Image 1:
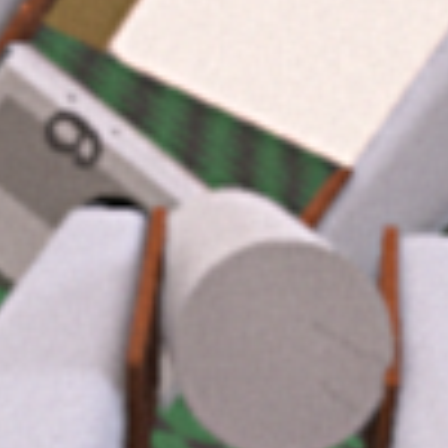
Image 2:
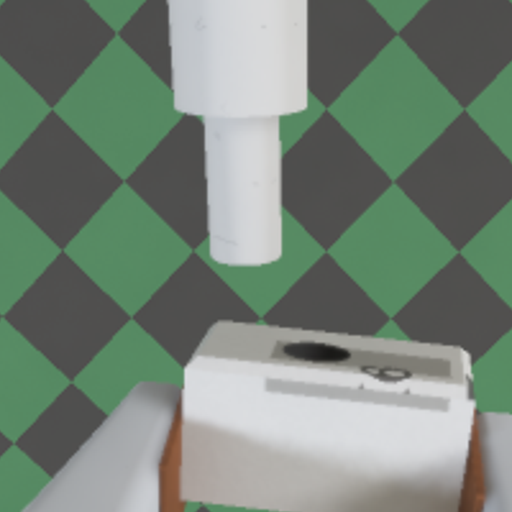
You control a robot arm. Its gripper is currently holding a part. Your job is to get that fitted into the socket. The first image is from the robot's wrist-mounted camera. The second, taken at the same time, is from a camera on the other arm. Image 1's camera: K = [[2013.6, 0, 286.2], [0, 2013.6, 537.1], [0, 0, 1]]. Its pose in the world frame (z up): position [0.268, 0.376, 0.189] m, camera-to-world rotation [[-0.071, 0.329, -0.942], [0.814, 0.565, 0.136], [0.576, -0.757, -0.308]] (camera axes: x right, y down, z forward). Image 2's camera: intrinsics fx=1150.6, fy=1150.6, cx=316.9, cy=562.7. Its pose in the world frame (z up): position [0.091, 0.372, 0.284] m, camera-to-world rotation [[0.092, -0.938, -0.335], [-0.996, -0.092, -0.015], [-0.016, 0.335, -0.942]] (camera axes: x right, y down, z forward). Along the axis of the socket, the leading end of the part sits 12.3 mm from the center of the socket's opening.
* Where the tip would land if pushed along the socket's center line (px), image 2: (239, 358)
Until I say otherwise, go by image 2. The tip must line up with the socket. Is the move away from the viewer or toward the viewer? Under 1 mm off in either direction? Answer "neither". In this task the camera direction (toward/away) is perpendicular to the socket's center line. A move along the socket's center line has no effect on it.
Away
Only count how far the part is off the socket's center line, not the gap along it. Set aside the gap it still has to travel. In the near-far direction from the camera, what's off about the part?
It's too near the camera.
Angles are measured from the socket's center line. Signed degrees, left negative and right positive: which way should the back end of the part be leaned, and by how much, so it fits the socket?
+5.2°
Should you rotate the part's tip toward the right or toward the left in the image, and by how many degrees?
Toward the left, 5.2°
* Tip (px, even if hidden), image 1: (214, 255)
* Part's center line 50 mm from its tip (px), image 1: (265, 325)
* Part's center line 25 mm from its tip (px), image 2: (238, 19)
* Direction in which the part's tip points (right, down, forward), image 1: [-0.11, -0.23, 0.97]
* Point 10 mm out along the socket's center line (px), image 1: (103, 246)
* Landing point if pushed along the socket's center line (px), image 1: (219, 243)
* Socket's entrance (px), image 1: (112, 237)
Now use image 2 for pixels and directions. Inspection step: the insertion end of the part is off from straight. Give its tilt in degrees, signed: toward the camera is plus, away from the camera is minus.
-3.4°
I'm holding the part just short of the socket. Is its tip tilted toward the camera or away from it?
Away from the camera.
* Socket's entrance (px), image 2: (316, 352)
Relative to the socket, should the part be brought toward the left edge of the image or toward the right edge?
It should be brought toward the right edge.
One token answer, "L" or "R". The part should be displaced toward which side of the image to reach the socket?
R
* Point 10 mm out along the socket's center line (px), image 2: (324, 272)
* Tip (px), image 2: (246, 256)
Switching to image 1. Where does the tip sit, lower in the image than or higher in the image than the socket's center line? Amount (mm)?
Lower, 0.6 mm
